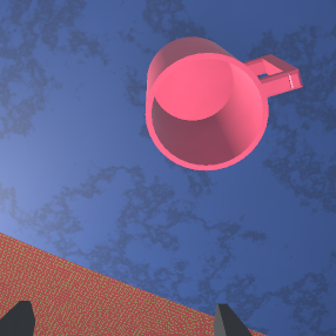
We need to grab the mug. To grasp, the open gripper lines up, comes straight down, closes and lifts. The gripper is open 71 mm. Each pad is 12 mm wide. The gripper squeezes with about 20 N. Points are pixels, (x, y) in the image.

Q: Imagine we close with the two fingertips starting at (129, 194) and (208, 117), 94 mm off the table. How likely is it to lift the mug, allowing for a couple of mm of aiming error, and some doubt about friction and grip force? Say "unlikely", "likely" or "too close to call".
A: too close to call
